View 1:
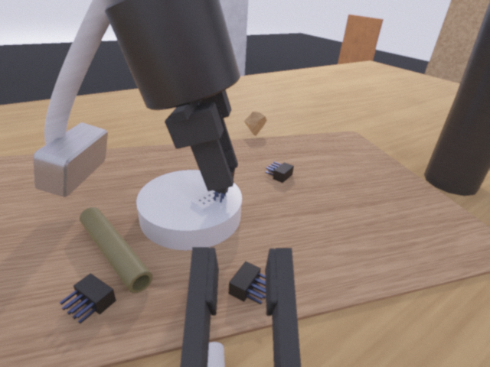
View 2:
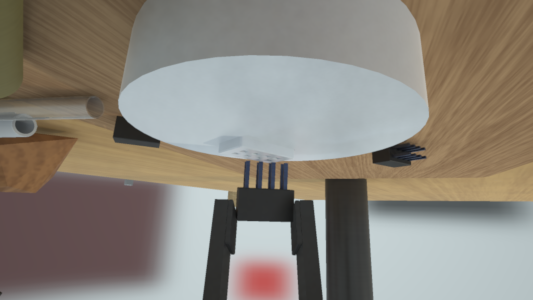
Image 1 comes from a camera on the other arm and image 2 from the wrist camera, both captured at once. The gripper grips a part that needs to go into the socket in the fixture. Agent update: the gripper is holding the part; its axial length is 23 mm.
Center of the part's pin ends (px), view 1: (221, 196)
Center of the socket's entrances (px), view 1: (209, 198)
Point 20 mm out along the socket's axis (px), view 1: (209, 176)
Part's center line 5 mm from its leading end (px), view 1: (221, 191)
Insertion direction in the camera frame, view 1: [-0.06, 0.84, 0.54]
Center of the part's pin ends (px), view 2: (266, 162)
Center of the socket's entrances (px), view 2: (257, 156)
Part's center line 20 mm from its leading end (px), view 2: (263, 213)
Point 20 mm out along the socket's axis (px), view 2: (254, 211)
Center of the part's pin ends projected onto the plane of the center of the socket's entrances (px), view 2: (266, 161)
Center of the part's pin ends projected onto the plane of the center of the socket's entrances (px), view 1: (221, 196)

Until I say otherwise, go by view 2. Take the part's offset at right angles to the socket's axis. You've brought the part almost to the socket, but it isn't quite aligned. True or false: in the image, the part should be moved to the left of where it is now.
True

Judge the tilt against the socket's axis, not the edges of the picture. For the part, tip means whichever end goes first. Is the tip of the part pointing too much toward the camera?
Yes

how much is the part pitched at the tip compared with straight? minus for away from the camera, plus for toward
+6°

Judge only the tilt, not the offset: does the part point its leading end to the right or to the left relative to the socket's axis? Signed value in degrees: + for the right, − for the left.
0

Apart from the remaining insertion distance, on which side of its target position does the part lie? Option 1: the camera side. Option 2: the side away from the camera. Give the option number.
2

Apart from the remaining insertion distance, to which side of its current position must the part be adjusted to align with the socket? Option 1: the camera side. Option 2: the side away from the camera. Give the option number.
1

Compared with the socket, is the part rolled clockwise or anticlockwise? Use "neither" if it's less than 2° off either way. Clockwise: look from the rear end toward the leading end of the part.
Anticlockwise

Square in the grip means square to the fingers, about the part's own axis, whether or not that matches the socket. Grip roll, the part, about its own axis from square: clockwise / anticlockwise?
Clockwise
